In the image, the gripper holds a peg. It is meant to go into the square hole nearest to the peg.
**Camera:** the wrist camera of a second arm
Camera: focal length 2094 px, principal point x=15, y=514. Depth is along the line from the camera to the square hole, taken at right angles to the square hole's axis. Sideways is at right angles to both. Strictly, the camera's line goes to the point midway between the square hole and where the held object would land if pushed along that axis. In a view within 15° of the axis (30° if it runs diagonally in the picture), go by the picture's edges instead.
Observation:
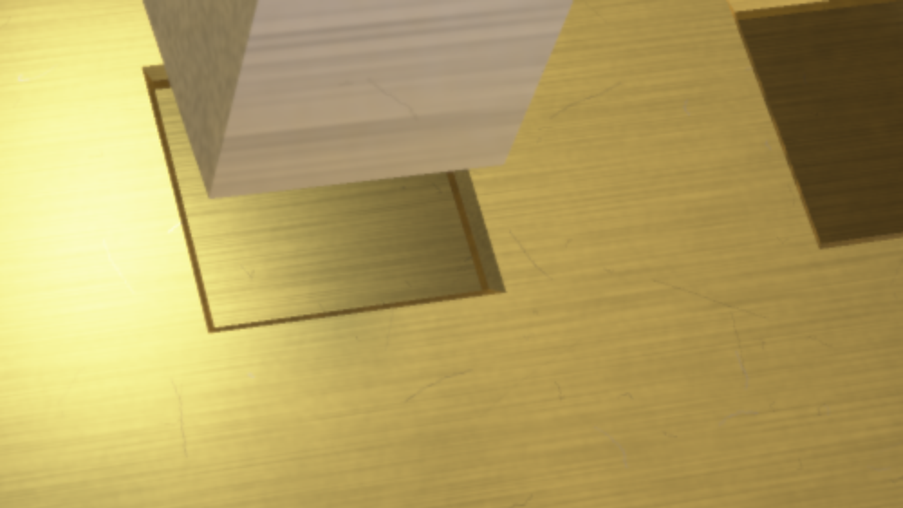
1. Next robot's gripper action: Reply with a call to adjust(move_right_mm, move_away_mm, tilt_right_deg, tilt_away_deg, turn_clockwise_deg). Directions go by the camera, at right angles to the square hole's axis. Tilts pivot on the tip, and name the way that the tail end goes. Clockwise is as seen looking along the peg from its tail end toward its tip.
adjust(4.1, 0.1, 4, -9, 0)
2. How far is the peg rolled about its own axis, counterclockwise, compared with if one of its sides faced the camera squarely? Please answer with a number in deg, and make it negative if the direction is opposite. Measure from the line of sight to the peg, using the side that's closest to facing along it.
28
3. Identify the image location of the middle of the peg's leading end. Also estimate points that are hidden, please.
x=311, y=74
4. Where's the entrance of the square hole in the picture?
x=321, y=177
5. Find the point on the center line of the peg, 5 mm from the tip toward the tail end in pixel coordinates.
x=324, y=31
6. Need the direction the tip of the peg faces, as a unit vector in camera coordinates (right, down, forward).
[-0.08, 0.52, 0.85]
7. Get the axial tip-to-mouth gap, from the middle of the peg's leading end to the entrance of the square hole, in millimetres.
13.9
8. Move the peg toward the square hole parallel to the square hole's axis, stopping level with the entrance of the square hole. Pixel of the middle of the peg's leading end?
x=278, y=161
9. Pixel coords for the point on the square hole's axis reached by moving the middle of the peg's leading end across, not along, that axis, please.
x=358, y=91
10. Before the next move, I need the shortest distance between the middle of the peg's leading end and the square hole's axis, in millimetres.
4.1
